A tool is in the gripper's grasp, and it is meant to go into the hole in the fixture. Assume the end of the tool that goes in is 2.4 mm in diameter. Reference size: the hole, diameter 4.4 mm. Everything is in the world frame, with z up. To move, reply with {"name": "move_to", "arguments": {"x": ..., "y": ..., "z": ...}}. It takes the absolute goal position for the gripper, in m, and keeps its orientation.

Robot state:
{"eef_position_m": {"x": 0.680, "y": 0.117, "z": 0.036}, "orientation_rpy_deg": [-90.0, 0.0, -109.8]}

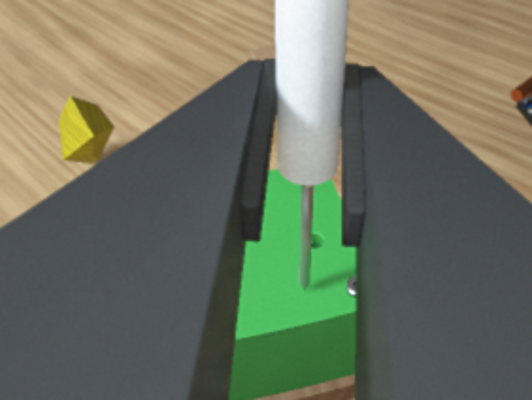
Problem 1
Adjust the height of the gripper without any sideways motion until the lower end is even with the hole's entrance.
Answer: {"name": "move_to", "arguments": {"x": 0.680, "y": 0.117, "z": 0.036}}
